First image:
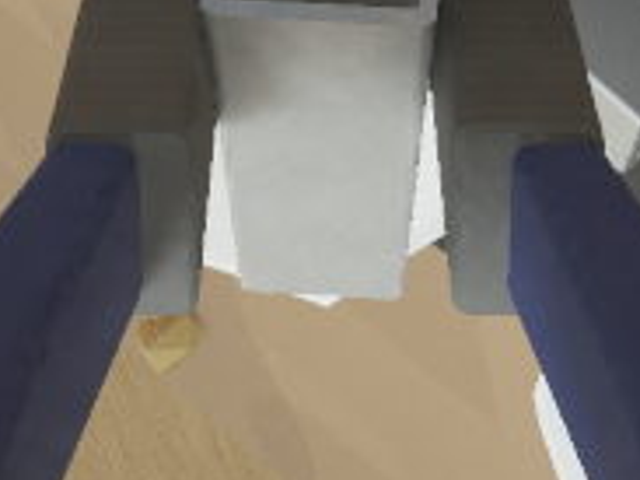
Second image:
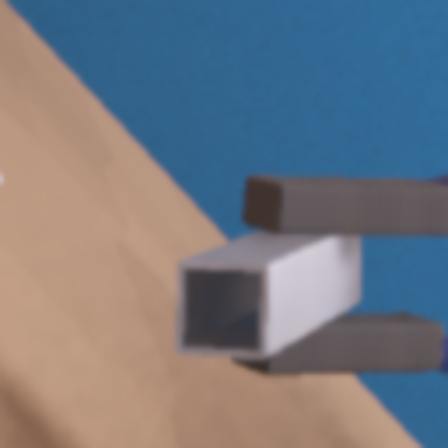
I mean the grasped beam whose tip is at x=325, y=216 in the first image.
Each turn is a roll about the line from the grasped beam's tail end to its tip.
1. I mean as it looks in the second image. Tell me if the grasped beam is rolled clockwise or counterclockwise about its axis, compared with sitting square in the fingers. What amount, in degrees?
counterclockwise, 4 degrees
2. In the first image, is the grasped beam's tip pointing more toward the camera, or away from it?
away
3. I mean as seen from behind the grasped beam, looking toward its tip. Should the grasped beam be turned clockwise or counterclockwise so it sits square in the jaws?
counterclockwise
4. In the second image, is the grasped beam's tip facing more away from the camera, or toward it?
toward
